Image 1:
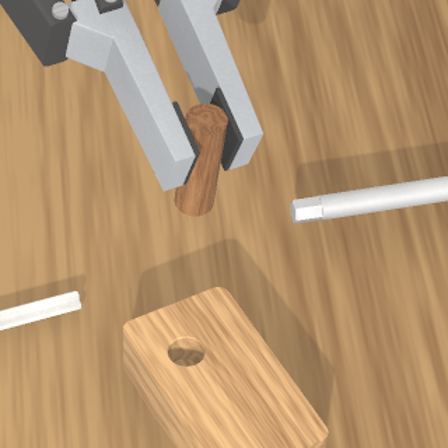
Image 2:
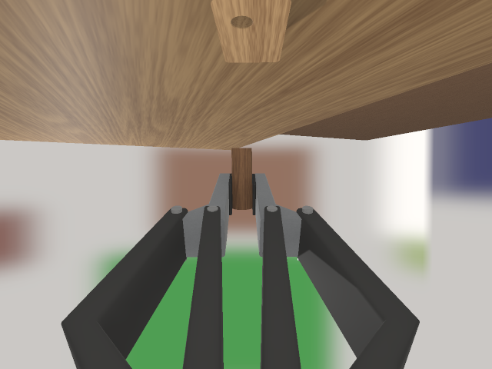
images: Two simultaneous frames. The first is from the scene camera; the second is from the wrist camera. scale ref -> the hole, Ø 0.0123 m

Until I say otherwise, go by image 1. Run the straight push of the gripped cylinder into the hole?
Not yet. Swing the gripped cylinder's back end 4° left and 5° away from the camera, pivoting on its leading end. Then guide it straight in.
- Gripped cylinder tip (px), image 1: (194, 200)
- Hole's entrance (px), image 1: (186, 351)
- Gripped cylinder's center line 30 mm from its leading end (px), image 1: (204, 131)
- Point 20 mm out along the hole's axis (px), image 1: (188, 312)
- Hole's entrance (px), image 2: (242, 22)
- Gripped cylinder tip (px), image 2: (241, 148)
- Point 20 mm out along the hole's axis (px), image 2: (241, 58)
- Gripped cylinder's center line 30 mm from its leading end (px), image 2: (242, 199)
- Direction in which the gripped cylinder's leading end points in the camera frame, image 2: [-0.01, -0.99, -0.12]
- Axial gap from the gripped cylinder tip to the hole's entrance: 0.0712 m
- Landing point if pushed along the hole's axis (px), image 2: (241, 22)
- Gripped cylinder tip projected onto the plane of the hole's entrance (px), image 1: (186, 351)
